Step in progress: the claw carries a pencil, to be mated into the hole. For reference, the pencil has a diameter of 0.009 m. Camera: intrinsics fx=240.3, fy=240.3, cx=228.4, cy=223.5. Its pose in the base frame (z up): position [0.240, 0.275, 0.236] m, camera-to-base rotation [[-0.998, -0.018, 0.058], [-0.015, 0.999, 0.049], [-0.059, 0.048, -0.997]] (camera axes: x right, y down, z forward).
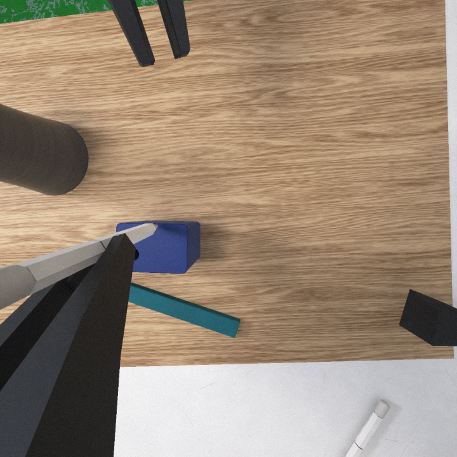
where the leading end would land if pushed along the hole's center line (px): (157, 225)
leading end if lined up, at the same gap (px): (132, 254)
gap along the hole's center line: 0.2 mm
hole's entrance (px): (132, 254)
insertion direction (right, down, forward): [0.06, -0.05, 1.00]

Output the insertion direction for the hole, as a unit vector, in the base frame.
[0.00, 0.00, -1.00]

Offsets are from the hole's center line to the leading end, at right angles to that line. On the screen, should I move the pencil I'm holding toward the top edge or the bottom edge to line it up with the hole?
bottom

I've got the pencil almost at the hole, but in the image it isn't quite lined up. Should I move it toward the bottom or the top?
bottom

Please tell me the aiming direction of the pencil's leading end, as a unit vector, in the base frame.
[0.07, -0.06, -1.00]
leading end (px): (157, 225)
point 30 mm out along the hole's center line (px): (111, 262)

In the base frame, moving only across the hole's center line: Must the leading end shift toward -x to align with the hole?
no

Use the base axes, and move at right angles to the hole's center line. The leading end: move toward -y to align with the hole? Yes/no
no
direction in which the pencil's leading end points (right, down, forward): [-0.01, -0.10, 0.99]

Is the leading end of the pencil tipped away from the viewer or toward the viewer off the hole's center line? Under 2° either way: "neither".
away
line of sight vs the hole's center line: 27°
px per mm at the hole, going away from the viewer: 1.2

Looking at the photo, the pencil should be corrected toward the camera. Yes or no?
No

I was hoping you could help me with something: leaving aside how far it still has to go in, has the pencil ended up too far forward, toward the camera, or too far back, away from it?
forward
